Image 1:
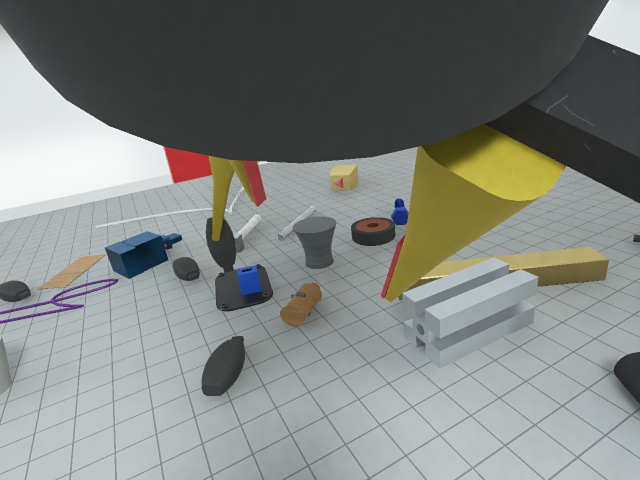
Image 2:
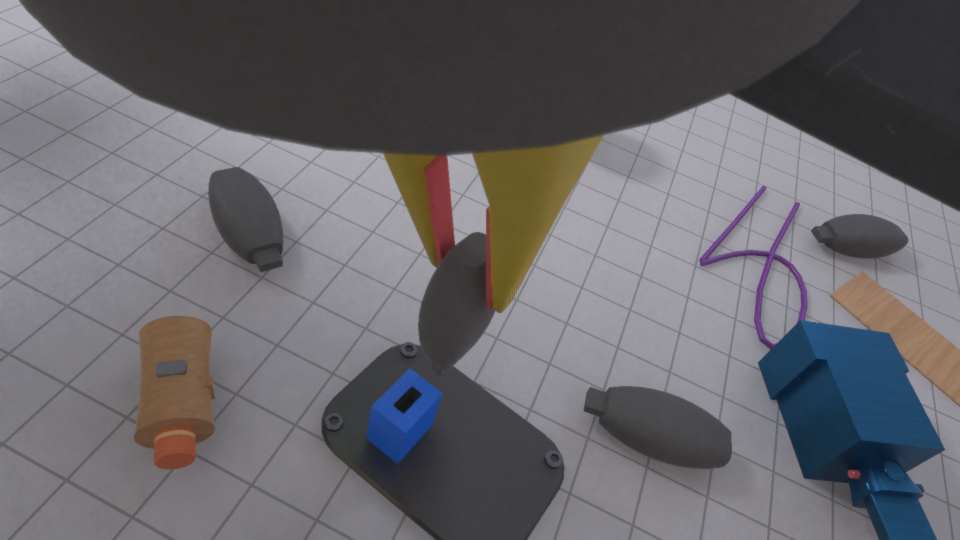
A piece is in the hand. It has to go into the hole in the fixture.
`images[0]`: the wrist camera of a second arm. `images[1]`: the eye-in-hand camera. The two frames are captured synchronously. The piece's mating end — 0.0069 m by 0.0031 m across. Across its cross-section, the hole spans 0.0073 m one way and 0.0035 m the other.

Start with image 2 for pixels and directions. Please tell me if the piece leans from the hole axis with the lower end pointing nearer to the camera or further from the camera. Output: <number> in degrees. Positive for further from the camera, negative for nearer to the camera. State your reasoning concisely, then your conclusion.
If it were straight, the piece would be seen about 34° from end-on
It's seen about 36° from end-on
Its tail end leans 36 - 34 = 2° further from the camera, so its lower end points nearer to the camera
=> -2

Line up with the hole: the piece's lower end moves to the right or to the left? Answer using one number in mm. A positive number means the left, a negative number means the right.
6.1

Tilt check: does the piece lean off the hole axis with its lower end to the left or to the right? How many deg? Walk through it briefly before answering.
Lower end at (443, 365)
30 mm back along its center line: (465, 285)
If it were straight, that would be at (466, 290)
The difference has a component of 2.6 px to the left
At about 4.65 px/mm, that's 2.6 / 4.65 = 0.6 mm
Its tail end leans asin(0.6 / 30) = 1° that way, so its lower end points to the right
=> 1 degree right

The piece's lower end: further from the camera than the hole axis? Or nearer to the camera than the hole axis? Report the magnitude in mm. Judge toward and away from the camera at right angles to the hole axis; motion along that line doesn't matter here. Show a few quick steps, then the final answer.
Image 2: lower end at (443, 365), hole at (407, 399)
Image 1: lower end at (229, 270), hole at (246, 270)
Let g be the gap along the axis, d the offset away from image 2's camera, and s the offset to the right in image 2
s ≈ 6.1 mm
In image 2 it looks 10.2 mm out along the axis: 0.5 g + 0.87 d - 0.03 s = 10.2
In image 1 it looks 2.5 mm out along the axis: 0.9 g - 0.18 d + 0.4 s = 2.5
Solving: g = 2.2 mm, d = 10.7 mm
=> 10.7 mm further

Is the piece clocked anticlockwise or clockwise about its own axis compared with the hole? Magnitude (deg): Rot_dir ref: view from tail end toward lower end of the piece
3 degrees clockwise

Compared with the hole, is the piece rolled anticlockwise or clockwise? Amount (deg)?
3 degrees clockwise
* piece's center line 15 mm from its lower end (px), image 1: (224, 252)
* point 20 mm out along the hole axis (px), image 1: (241, 245)
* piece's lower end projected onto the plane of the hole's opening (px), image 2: (442, 370)
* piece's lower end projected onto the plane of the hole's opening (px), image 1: (229, 273)
